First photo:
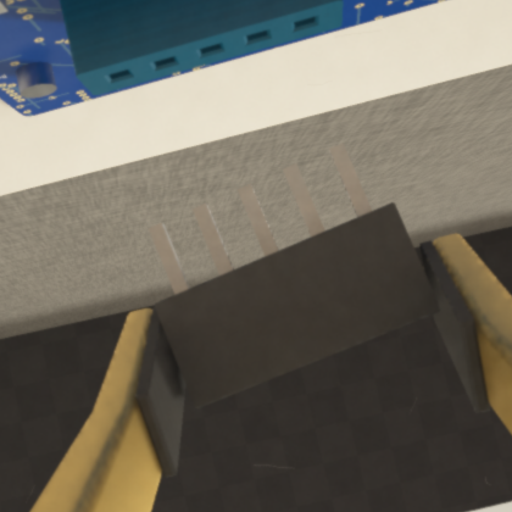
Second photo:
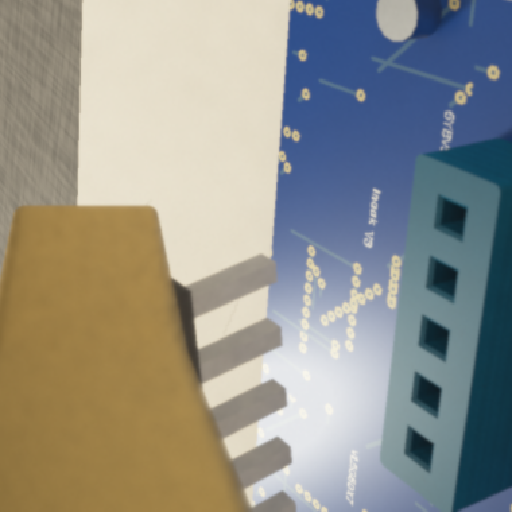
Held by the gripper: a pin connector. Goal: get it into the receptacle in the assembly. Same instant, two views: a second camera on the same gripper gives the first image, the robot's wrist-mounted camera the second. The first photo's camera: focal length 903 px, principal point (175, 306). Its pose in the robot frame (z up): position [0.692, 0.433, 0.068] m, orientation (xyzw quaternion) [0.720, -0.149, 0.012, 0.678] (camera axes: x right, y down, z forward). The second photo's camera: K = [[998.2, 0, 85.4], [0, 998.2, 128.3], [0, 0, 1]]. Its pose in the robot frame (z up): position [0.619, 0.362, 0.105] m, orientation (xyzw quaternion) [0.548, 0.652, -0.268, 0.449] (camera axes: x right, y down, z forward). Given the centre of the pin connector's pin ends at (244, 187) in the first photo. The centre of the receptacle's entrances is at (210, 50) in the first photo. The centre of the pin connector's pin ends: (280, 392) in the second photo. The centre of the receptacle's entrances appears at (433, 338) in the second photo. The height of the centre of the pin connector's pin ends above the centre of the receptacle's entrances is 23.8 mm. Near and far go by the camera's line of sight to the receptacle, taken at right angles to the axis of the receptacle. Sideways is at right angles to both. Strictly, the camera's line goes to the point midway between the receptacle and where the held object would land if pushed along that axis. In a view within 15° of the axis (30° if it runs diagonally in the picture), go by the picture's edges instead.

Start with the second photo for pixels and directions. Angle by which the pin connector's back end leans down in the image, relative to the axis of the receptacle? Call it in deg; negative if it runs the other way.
+7

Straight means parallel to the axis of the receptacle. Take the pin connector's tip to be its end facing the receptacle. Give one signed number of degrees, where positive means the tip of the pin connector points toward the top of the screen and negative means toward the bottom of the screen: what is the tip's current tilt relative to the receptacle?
7

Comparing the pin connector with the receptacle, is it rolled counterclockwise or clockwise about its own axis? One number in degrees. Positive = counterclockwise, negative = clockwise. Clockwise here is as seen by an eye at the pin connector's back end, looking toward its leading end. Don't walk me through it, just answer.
+1

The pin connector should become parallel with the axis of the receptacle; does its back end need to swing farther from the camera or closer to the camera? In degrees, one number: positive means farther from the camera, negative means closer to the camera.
-6

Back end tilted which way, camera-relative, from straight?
Away from the camera.

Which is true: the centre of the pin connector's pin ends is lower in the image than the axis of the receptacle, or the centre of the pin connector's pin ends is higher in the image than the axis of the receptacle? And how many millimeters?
0 mm
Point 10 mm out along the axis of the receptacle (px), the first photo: (224, 108)
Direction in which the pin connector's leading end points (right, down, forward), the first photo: [-0.37, -0.92, 0.10]
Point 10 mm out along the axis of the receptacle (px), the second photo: (372, 358)
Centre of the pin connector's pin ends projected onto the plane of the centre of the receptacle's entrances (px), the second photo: (434, 340)
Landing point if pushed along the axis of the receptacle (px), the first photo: (212, 49)
